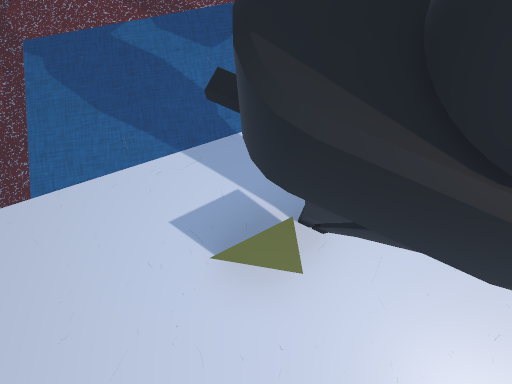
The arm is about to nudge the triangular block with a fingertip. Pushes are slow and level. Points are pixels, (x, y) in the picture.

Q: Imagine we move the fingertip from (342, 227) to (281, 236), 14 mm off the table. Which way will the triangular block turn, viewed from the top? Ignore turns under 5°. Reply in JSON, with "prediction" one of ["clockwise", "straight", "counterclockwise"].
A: {"prediction": "counterclockwise"}
